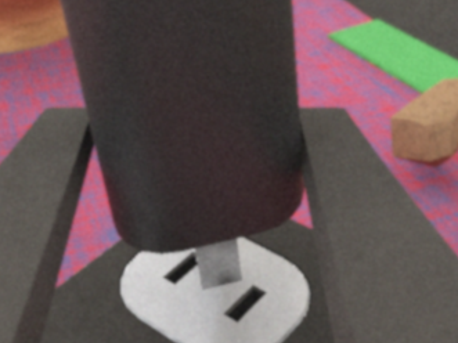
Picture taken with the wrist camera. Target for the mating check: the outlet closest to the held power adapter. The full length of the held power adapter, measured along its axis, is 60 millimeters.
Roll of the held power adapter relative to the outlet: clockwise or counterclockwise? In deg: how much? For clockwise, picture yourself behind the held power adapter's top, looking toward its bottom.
clockwise, 39 deg
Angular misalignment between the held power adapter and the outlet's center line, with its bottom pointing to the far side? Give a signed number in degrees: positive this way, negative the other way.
5
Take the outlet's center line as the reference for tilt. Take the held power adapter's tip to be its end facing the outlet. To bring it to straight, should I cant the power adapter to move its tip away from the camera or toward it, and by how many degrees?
Tip toward the camera, 5°
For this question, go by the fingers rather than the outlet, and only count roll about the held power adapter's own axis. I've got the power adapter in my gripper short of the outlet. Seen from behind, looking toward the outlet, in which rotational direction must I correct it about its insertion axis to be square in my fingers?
Clockwise
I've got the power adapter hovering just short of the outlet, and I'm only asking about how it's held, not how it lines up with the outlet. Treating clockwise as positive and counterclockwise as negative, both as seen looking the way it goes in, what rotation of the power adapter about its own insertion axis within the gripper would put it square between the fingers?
12°
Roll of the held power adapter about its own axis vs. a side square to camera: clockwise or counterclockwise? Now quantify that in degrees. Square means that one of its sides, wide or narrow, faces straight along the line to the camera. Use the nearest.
counterclockwise, 5 deg
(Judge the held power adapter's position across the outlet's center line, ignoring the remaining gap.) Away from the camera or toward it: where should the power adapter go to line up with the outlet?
Toward it
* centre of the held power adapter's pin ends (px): [213, 253]
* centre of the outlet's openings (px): [213, 284]
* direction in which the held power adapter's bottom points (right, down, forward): [0.11, 0.86, 0.50]
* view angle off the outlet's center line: 46 deg
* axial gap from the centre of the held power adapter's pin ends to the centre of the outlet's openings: 3.4 mm
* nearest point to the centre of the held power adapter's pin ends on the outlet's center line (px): [212, 268]
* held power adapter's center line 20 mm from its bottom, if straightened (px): [207, 149]
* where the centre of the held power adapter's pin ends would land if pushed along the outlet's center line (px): [213, 269]
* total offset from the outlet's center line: 3.4 mm
